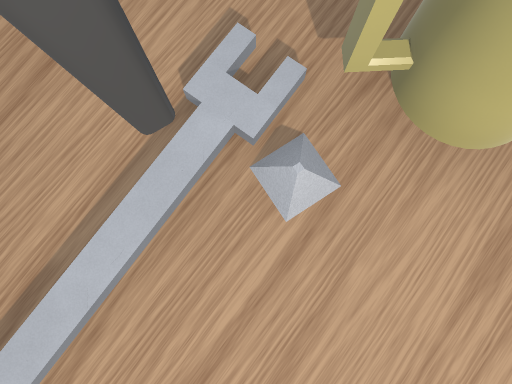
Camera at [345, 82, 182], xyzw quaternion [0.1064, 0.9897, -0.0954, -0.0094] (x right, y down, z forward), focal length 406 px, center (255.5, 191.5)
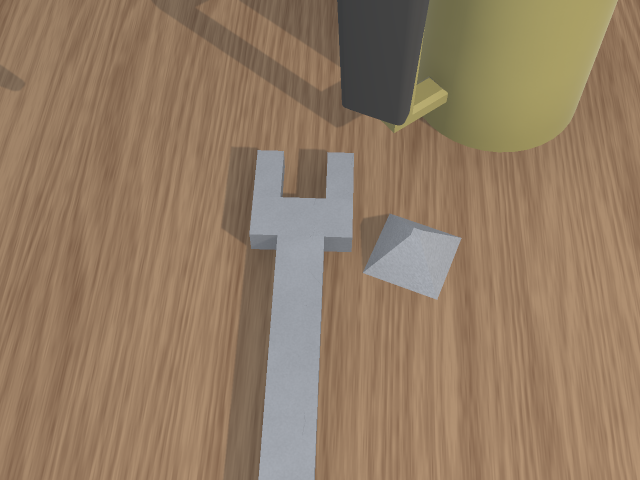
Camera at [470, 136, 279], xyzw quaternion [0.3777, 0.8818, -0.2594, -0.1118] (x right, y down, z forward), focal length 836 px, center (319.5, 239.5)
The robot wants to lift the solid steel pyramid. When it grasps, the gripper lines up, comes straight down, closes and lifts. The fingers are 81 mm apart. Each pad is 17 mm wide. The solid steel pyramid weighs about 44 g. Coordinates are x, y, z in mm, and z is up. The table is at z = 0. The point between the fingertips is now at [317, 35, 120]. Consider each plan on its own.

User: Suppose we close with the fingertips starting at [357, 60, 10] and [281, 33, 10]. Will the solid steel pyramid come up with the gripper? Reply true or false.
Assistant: false

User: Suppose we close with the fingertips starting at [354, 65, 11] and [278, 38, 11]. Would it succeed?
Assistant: No
